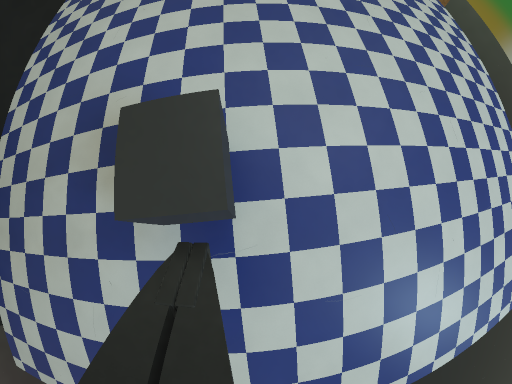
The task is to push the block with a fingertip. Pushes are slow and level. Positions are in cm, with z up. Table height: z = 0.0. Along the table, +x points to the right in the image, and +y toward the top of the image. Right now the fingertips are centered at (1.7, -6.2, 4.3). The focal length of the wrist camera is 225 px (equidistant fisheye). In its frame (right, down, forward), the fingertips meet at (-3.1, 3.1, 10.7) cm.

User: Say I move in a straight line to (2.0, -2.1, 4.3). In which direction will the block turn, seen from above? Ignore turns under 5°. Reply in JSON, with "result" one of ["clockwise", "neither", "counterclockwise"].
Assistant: {"result": "counterclockwise"}

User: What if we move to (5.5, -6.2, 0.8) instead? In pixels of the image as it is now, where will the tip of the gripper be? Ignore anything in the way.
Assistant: (264, 249)

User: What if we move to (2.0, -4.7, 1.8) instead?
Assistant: (208, 225)
